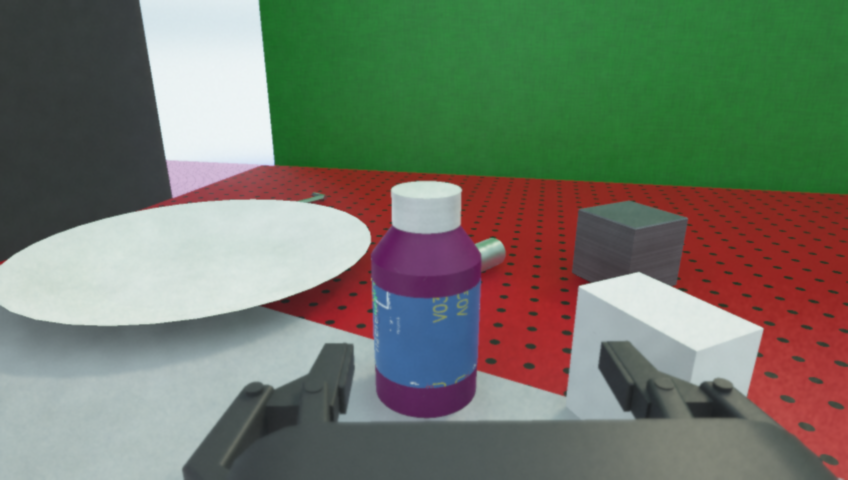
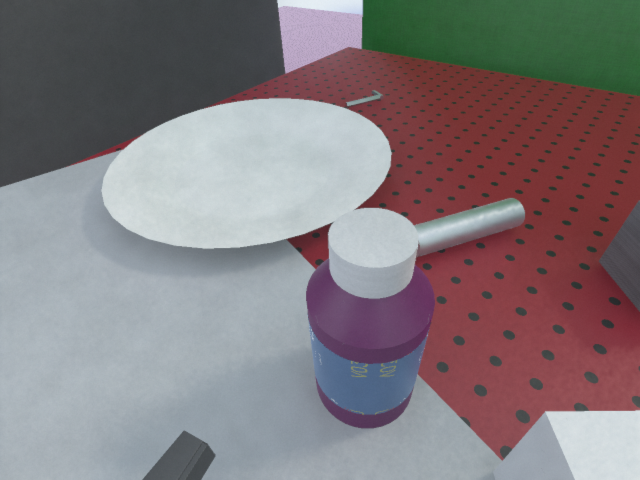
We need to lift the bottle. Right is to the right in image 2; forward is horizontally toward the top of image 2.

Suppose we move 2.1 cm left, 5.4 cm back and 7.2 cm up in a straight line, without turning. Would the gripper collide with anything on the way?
No
